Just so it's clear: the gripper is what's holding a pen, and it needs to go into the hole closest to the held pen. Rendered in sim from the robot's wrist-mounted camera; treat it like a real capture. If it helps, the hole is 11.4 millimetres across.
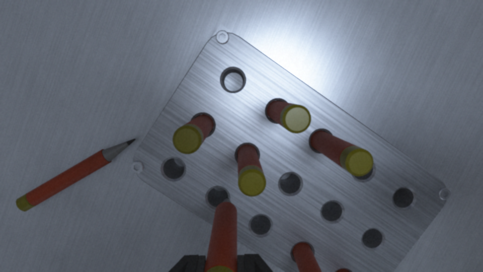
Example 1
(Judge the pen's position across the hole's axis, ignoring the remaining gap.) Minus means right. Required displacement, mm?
5.2 mm
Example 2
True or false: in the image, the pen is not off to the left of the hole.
True
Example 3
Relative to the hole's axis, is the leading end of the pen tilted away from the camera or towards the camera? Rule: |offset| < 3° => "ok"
ok
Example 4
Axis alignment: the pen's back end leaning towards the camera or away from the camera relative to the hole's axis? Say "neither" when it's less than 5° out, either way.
neither
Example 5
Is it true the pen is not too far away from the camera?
Yes
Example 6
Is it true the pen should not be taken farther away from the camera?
No
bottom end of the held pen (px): (227, 198)
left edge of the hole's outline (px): (207, 196)
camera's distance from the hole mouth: 18.9 cm
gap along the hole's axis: 1.3 mm
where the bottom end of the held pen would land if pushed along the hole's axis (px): (227, 197)
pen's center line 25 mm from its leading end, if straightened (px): (225, 214)
